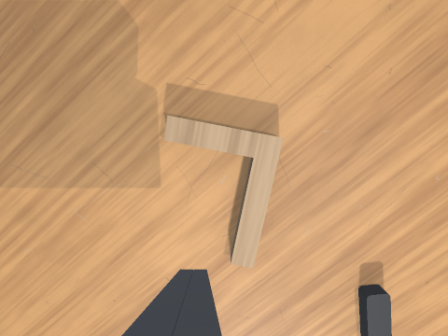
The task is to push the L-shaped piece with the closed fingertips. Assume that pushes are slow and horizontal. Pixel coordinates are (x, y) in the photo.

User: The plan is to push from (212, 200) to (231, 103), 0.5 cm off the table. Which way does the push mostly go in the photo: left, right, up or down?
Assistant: up

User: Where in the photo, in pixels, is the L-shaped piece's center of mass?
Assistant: (238, 176)

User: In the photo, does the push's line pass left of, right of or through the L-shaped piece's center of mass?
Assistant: Left of it

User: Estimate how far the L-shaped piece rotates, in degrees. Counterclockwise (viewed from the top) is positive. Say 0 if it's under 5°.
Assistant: -15
